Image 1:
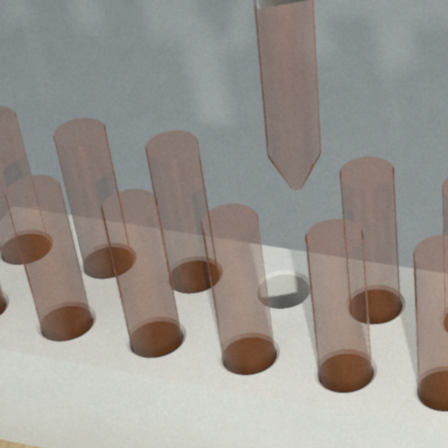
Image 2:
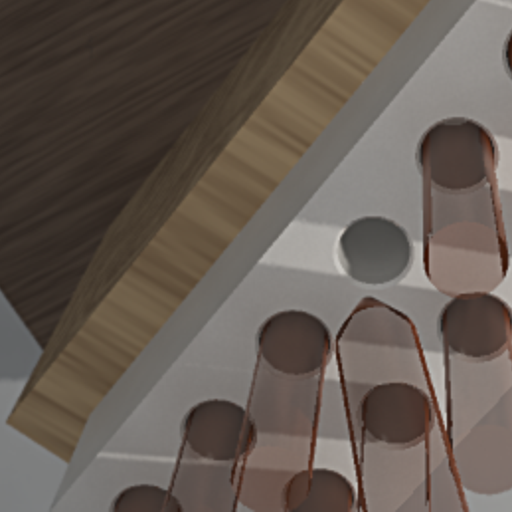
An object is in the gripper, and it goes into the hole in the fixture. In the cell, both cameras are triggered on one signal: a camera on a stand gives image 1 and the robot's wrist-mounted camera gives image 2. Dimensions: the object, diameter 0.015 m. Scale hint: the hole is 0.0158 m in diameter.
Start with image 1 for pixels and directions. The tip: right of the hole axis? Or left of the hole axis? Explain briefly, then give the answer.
Tip at x=296, y=185, hole at x=282, y=289
Gap along the axis ≈ 35.9 mm
Pushed straight in, it lands at x=306, y=282
Its miss has a component of 24.1 px right
Scale that way ≈ 3.36 px/mm
Offset = 24.1 / 3.36 = 7.2 mm
Answer: Right

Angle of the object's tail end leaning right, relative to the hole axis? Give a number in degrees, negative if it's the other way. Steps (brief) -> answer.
Tip at x=296, y=185
50 mm back along its center line: x=286, y=46
If it were straight, that would be at x=280, y=29
The difference has a component of 4.4 px right
At about 3.89 px/mm, that's 4.4 / 3.89 = 1.1 mm
Its tail end leans asin(1.1 / 50) = 1° that way, so its tip points left
Answer: 1

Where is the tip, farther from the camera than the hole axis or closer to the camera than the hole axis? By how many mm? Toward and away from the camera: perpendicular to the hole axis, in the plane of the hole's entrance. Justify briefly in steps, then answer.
Image 1: tip at x=296, y=185, hole at x=282, y=289
Image 2: tip at x=367, y=305, hole at x=373, y=253
Let g be the gap along the axis, d the offset away from image 1's camera, and s the offset to the right in image 1
s ≈ 7.2 mm
In image 1 it looks 28.5 mm out along the axis: 0.76 g + 0.64 d - 0.01 s = 28.5
In image 2 it looks -0.4 mm across the axis (right is positive): -0.98 d + 0.19 s = -0.4
Solving: g = 36.1 mm, d = 1.8 mm
Answer: Farther, 1.8 mm

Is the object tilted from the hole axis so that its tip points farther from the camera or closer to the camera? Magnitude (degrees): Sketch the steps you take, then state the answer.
Tip at x=296, y=185
50 mm back along its center line: x=286, y=46
If it were straight, that would be at x=280, y=29
The difference has a component of 14.9 px closer to the camera
At about 1.98 px/mm, that's 14.9 / 1.98 = 7.5 mm
Its tail end leans asin(7.5 / 50) = 9° that way, so its tip points farther from the camera
Answer: Farther, 9 degrees
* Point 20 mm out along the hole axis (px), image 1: x=276, y=236
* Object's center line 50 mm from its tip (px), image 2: x=407, y=475
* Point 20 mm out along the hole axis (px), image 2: x=370, y=299
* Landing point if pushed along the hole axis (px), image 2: x=373, y=222
